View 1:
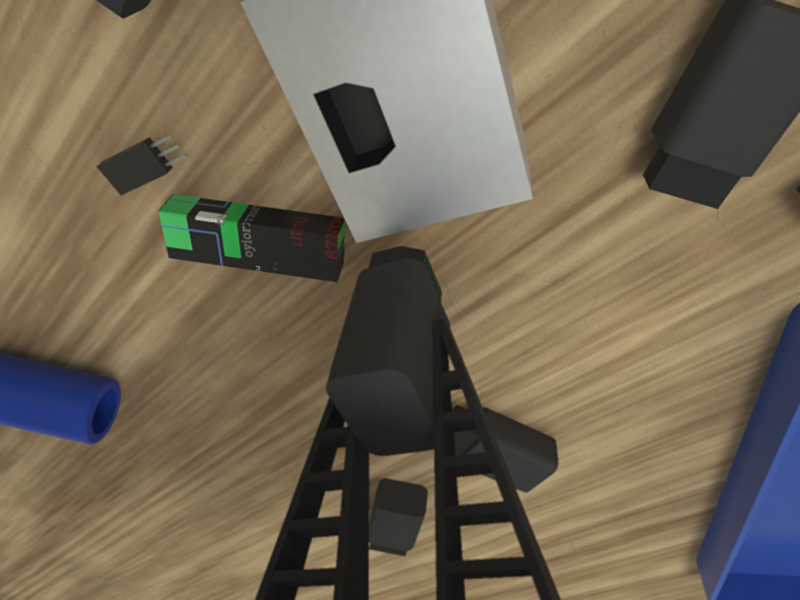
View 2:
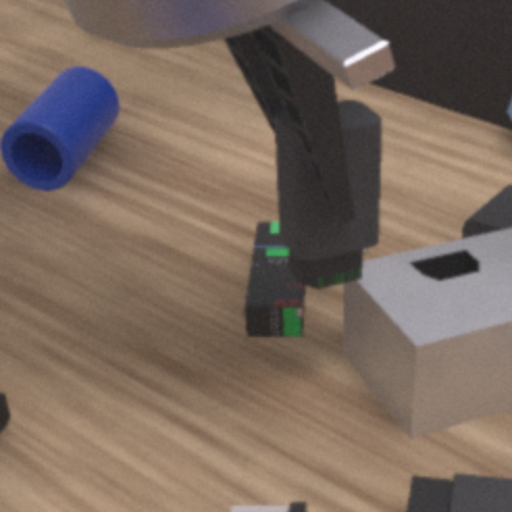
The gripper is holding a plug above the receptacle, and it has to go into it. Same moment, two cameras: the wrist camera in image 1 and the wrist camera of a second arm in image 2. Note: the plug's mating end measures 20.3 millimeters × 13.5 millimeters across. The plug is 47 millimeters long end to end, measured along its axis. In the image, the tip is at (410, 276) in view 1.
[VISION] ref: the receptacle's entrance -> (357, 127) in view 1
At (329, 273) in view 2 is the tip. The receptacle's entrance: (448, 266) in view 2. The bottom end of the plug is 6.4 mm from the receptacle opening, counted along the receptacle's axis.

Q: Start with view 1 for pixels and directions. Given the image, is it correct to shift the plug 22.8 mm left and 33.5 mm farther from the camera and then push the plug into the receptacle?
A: Not yet. That move goes the wrong way. Move the plug 22.8 mm left and 33.5 mm closer to the camera. Then slide it straight in.
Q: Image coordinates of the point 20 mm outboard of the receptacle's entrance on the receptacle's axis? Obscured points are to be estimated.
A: (340, 164)
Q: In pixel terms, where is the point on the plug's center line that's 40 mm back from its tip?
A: (389, 389)
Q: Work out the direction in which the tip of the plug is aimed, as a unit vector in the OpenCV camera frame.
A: [0.12, -0.63, 0.76]
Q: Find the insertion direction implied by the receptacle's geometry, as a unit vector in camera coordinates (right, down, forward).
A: [0.12, -0.63, 0.76]
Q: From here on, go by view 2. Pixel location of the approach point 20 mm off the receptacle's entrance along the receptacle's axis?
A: (453, 207)
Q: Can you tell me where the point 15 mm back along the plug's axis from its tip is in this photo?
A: (329, 227)
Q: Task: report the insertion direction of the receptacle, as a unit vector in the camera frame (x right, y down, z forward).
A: [-0.04, 0.77, 0.64]
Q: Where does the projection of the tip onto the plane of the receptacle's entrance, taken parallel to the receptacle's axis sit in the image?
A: (329, 292)
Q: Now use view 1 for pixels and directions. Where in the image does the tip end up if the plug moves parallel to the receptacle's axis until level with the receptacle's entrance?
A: (412, 262)
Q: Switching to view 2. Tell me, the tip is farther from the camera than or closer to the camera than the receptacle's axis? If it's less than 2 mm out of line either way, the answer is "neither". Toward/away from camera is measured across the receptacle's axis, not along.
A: closer
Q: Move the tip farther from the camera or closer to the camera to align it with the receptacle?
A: farther
